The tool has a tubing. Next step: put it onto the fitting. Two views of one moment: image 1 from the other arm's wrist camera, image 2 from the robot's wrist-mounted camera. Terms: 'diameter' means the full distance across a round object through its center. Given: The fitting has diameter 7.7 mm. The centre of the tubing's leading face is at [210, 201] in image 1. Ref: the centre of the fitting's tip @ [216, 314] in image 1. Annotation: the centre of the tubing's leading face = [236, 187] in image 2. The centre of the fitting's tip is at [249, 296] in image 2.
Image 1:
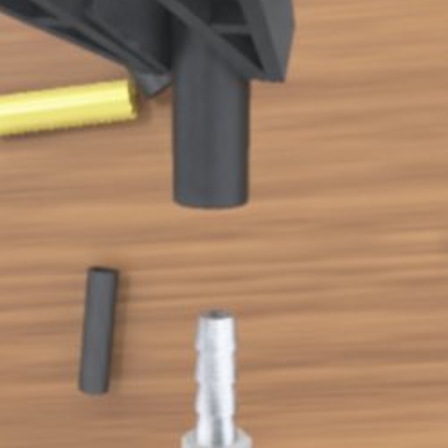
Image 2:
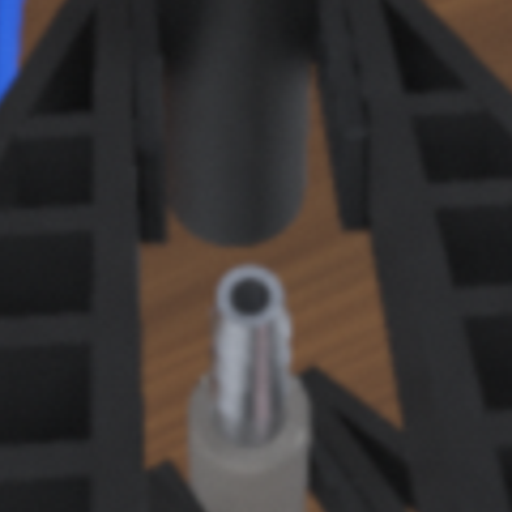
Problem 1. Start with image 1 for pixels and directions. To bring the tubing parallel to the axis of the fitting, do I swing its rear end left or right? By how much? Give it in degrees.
0°
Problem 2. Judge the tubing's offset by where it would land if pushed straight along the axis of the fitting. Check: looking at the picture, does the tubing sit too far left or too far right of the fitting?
Too far left
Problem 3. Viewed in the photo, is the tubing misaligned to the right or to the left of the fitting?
Left
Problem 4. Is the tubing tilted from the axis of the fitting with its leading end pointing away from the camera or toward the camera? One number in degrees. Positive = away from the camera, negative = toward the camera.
0
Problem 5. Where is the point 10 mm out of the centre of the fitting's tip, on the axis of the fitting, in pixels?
[216, 254]
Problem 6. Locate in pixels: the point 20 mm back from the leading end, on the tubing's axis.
[211, 67]
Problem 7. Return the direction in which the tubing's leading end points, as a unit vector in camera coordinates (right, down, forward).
[-0.02, 0.93, 0.36]
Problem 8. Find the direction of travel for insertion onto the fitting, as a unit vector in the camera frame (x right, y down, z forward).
[-0.02, 0.93, 0.37]
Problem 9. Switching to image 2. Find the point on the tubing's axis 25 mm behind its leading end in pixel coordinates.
[236, 11]
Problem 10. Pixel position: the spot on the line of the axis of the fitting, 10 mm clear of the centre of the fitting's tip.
[250, 239]
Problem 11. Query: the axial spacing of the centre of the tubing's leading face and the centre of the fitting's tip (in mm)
18 mm
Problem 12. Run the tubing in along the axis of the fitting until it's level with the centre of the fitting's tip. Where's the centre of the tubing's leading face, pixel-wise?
[236, 294]
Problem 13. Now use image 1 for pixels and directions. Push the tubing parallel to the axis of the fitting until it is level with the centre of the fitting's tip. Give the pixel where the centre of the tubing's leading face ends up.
[210, 312]
